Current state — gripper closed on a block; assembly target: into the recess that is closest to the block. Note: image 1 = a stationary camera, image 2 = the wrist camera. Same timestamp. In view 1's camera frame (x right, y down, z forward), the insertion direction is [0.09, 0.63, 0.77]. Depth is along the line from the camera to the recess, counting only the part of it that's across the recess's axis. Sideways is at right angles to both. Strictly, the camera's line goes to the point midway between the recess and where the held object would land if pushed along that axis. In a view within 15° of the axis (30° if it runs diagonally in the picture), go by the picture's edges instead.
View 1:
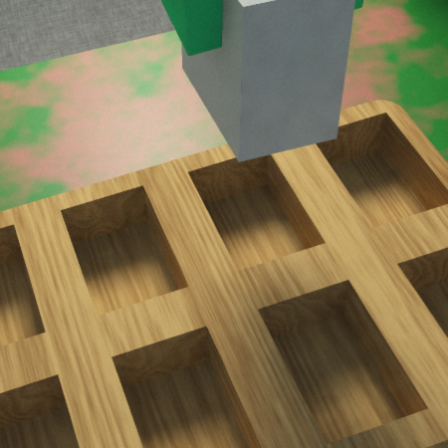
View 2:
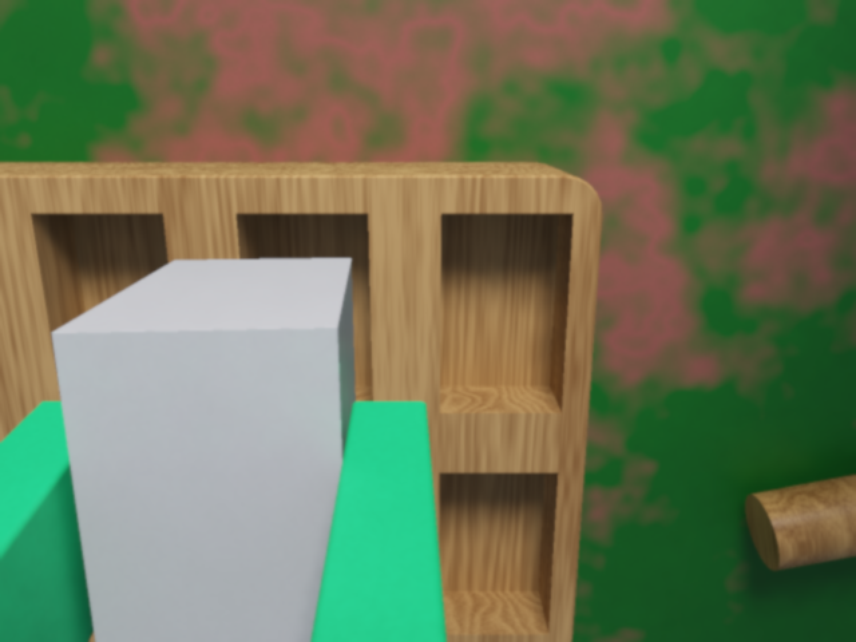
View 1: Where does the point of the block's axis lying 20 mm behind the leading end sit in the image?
(258, 40)

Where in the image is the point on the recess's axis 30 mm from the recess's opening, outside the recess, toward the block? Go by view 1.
(251, 136)

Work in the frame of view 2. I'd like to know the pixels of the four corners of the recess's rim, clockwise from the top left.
(235, 213), (368, 213), (373, 413), (251, 413)

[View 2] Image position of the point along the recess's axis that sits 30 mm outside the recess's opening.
(281, 360)

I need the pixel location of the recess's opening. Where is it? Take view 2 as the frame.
(307, 317)

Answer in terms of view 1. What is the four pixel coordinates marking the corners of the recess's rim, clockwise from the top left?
(187, 172), (267, 148), (325, 242), (238, 270)

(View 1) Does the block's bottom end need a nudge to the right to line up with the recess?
no

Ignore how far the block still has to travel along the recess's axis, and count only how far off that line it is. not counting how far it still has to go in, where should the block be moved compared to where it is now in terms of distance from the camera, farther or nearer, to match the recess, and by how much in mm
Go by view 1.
farther, 1 mm

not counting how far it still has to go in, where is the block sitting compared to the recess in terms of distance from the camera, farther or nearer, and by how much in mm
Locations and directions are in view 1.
nearer, 1 mm

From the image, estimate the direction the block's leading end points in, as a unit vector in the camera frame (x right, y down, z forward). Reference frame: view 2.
[-0.07, -0.25, 0.96]

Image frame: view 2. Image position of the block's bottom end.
(272, 394)

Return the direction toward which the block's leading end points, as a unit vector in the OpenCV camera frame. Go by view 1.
[0.04, 0.67, 0.74]

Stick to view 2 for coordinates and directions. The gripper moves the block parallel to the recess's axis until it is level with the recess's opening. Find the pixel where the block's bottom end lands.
(312, 323)

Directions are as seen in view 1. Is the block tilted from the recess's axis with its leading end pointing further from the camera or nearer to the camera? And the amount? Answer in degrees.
3° nearer

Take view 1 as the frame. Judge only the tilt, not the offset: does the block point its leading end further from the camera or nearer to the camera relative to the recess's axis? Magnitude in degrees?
3° nearer

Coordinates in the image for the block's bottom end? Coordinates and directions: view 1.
(255, 101)

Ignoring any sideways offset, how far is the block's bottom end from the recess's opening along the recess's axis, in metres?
0.044 m

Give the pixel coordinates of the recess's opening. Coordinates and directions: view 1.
(253, 205)

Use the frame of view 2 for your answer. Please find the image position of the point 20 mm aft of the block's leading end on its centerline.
(252, 442)

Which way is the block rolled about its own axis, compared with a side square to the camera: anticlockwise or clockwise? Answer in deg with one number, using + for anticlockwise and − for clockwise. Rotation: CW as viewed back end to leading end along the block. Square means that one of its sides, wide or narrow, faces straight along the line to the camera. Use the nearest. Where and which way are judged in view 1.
23

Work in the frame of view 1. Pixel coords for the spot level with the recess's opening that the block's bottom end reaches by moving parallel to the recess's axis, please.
(257, 207)

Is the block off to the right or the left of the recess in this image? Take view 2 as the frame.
The right

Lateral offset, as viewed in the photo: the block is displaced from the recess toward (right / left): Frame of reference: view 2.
Right
